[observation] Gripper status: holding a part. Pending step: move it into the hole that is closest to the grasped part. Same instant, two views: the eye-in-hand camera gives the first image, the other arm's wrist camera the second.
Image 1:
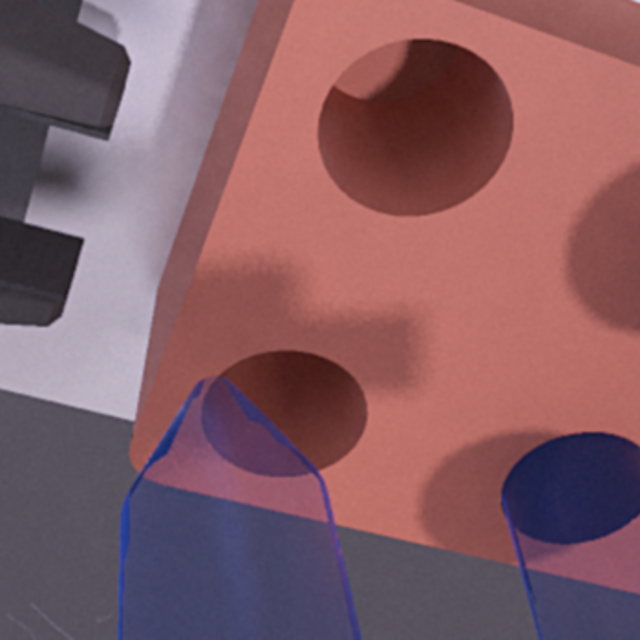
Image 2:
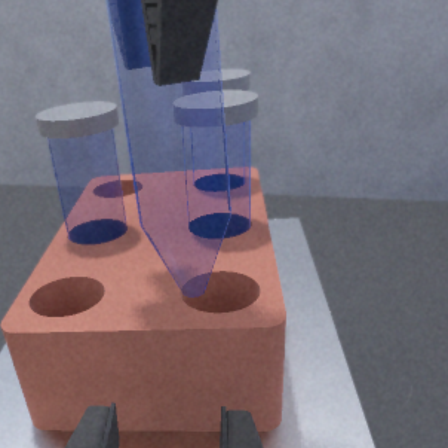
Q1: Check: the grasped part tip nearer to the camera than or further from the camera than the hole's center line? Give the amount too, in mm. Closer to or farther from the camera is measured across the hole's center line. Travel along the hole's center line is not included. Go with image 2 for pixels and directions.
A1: 13.4 mm nearer

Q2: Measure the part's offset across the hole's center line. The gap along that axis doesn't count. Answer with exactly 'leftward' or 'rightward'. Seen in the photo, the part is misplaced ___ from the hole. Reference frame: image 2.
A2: leftward

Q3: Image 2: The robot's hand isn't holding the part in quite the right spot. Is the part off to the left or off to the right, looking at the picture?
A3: It's off to the left.

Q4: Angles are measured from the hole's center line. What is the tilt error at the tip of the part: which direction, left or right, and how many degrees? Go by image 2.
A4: Right, 2°

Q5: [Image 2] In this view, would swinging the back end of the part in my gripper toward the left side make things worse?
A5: Yes

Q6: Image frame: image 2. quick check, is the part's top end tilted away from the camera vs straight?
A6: yes

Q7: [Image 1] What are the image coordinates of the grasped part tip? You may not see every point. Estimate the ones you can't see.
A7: (213, 393)

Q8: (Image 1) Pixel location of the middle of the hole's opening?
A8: (284, 416)

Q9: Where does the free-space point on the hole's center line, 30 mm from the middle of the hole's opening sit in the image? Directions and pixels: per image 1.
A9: (288, 570)

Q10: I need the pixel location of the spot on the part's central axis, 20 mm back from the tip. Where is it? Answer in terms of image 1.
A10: (224, 495)

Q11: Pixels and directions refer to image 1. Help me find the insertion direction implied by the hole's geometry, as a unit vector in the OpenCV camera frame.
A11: [-0.04, -0.49, 0.87]

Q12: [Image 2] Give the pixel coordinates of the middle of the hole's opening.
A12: (219, 290)

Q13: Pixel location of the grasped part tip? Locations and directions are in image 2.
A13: (193, 292)

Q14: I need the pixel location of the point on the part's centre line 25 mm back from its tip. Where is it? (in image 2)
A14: (184, 213)

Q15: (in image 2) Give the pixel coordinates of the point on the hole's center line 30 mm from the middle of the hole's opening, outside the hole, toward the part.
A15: (216, 206)

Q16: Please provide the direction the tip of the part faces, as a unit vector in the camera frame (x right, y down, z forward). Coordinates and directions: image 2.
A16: [0.13, 0.89, 0.44]

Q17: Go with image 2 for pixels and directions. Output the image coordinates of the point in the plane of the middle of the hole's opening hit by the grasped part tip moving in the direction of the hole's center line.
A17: (195, 314)

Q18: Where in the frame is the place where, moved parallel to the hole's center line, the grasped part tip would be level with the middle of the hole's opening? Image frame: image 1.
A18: (216, 358)

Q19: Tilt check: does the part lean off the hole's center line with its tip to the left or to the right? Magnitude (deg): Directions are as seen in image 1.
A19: 7° left

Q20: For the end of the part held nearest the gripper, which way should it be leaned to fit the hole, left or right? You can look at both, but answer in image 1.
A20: left
